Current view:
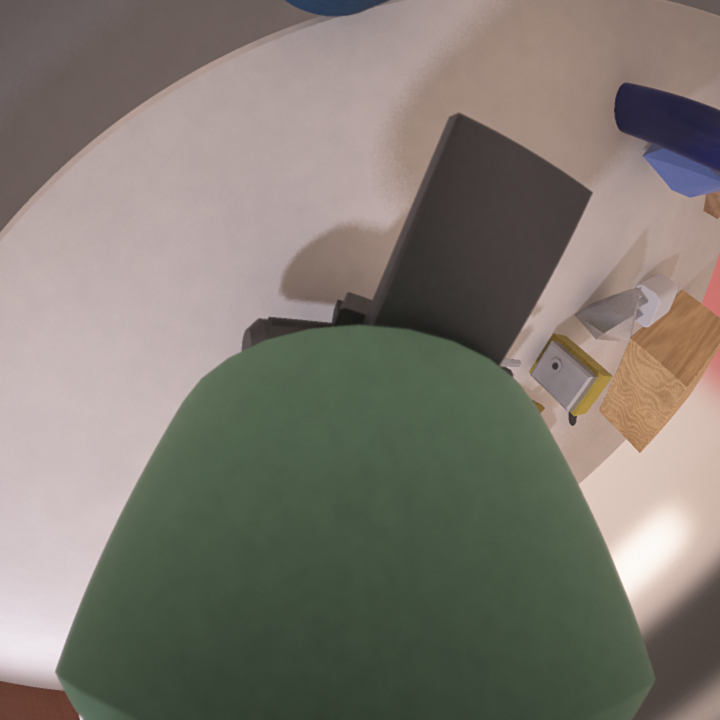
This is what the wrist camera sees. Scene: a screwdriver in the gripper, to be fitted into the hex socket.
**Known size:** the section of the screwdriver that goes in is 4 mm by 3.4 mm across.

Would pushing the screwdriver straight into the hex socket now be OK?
Yes. It's lined up and straight, so guide it straight in.
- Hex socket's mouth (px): [555, 366]
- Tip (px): [518, 363]
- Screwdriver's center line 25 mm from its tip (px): [487, 361]
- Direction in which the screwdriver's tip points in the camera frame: [0.85, 0.03, 0.52]
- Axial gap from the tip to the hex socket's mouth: 40.7 mm
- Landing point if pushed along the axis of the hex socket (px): [555, 365]
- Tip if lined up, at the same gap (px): [518, 363]
